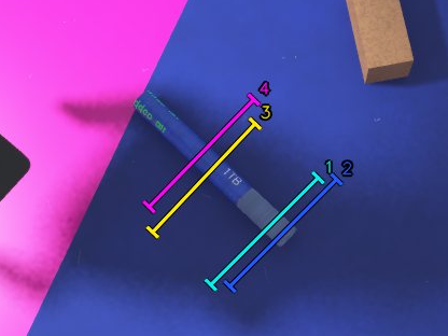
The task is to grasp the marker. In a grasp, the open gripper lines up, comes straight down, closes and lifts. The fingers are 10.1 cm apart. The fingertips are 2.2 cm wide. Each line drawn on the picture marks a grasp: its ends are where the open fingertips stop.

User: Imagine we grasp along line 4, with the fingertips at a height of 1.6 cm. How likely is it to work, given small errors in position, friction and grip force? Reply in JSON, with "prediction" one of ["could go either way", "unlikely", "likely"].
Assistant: {"prediction": "unlikely"}
